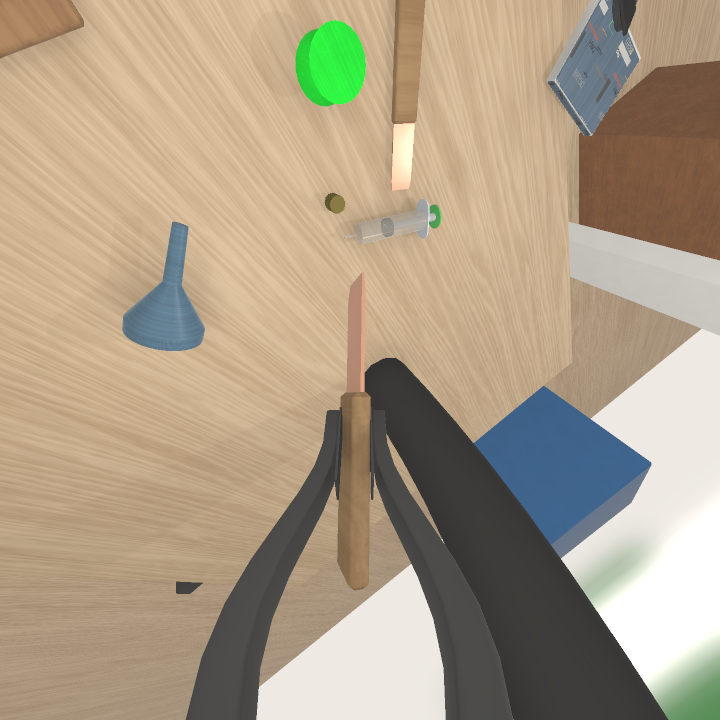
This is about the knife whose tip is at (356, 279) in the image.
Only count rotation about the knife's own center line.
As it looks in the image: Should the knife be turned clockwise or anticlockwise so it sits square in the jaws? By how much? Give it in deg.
Anticlockwise, 18°
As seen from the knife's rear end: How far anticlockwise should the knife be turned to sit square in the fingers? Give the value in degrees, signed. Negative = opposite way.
18
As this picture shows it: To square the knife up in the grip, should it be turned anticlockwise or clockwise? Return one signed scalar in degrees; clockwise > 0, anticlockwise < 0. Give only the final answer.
-18
